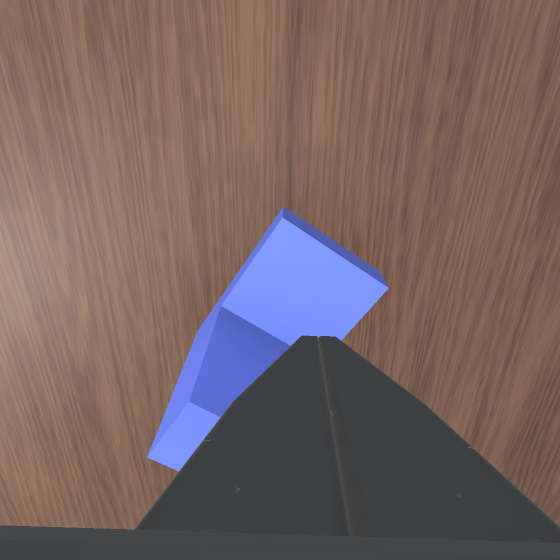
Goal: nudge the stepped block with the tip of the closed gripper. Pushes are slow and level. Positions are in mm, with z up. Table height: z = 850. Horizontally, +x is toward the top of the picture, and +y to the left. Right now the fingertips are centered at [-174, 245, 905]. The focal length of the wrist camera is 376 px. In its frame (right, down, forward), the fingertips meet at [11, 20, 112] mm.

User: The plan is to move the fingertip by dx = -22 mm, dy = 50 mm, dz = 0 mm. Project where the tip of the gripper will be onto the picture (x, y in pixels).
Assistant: [162, 399]

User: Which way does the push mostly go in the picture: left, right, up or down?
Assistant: left

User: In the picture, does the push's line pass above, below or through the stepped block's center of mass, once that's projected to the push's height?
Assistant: Above it

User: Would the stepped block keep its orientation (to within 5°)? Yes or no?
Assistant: No

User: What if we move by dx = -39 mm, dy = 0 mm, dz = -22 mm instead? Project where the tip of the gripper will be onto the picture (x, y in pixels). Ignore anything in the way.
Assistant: [308, 395]

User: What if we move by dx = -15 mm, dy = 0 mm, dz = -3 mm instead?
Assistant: [315, 380]
